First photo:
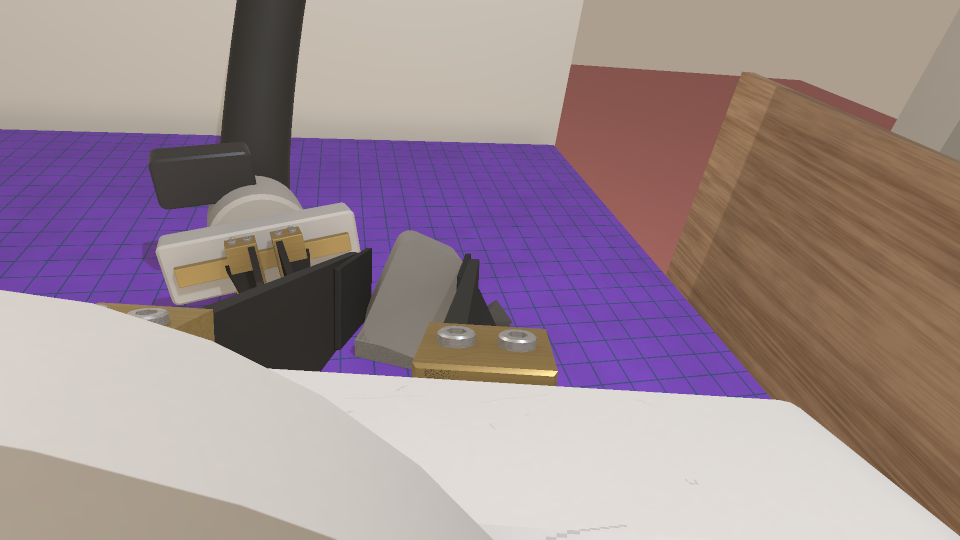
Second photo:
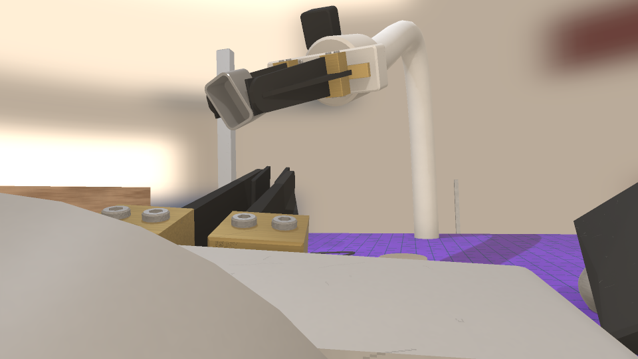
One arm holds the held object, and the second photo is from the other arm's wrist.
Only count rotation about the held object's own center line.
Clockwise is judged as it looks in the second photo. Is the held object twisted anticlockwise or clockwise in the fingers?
anticlockwise

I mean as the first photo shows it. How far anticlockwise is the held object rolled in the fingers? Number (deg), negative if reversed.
-22
